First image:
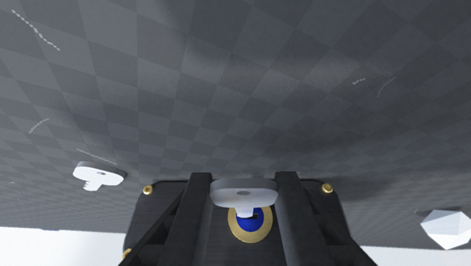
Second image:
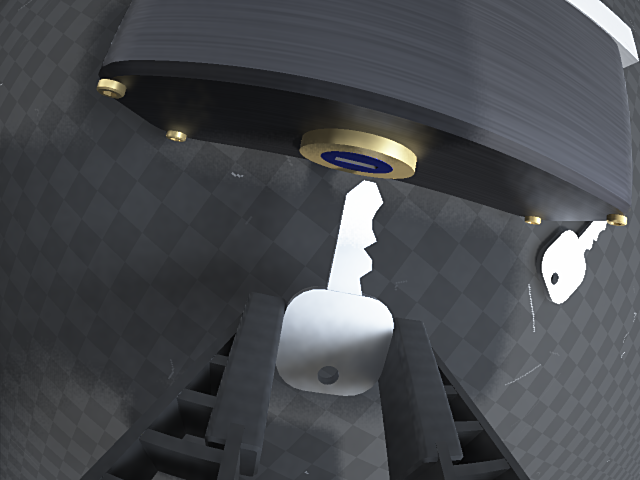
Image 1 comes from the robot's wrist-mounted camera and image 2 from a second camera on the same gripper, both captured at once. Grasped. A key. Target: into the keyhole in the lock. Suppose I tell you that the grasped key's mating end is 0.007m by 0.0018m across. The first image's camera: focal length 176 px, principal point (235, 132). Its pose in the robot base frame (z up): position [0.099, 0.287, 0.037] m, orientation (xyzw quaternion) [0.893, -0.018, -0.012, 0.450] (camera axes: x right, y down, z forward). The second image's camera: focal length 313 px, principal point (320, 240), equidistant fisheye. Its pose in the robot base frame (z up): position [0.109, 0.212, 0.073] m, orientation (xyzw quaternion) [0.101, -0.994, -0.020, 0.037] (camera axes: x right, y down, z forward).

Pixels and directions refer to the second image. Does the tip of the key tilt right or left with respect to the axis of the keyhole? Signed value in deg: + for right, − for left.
0
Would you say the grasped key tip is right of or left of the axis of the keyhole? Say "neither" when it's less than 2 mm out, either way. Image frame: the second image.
Right
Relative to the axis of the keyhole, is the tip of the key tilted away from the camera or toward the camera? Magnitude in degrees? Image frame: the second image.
0 degrees
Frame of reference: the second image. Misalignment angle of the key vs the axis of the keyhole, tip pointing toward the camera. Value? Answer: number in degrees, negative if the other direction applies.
0
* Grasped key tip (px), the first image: (244, 215)
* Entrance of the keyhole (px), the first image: (250, 216)
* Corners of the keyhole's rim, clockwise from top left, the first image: (241, 213), (258, 213), (258, 219), (241, 219)
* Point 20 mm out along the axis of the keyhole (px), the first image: (251, 204)
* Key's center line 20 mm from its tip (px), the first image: (243, 203)
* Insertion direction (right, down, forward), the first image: [0.04, 0.59, 0.80]
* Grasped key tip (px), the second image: (368, 182)
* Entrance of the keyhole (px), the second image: (356, 163)
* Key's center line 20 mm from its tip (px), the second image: (345, 294)
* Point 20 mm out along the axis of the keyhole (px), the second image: (333, 274)
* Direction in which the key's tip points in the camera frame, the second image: [0.20, -0.98, -0.03]
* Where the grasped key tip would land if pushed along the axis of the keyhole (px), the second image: (371, 166)
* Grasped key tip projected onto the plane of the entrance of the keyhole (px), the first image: (244, 216)
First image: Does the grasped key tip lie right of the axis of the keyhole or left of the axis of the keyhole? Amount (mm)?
2.7 mm left
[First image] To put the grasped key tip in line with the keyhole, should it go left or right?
Right
